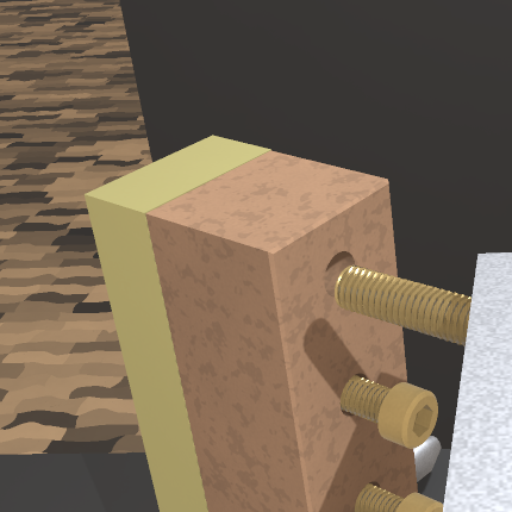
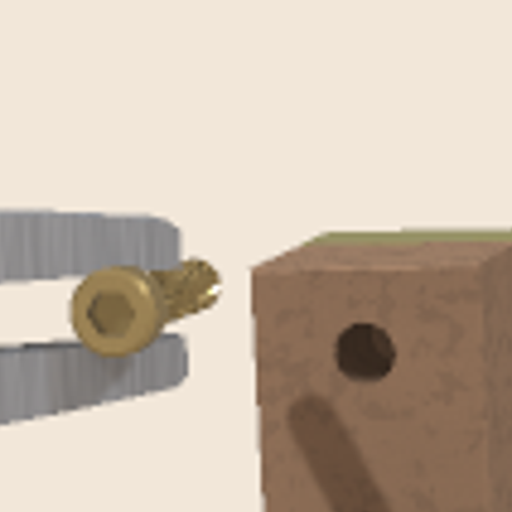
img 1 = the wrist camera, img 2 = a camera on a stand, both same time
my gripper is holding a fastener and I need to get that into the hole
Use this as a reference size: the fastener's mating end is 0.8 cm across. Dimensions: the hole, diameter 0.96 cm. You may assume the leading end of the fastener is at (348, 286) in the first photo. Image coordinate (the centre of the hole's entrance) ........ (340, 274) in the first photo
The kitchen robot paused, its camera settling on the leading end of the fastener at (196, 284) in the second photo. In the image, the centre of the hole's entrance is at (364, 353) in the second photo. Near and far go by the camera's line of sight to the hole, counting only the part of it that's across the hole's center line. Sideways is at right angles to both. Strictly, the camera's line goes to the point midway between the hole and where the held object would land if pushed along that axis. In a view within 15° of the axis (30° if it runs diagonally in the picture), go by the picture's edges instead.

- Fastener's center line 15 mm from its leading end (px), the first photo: (417, 306)
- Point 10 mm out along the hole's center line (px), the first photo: (378, 286)
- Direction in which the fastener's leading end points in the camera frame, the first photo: [-0.83, -0.19, 0.52]
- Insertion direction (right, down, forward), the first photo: [-0.83, -0.21, 0.51]
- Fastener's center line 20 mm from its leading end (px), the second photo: (159, 297)
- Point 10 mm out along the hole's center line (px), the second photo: (350, 362)
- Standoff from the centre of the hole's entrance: 20.9 mm
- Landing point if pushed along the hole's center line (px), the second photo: (232, 269)
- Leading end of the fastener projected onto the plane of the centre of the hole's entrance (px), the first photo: (260, 258)

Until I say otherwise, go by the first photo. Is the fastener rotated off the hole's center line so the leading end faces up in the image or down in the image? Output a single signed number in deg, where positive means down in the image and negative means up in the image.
1

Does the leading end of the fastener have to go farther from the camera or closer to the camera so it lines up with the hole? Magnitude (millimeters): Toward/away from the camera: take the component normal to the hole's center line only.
24.3 mm farther

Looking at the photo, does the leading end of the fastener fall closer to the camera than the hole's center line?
Yes
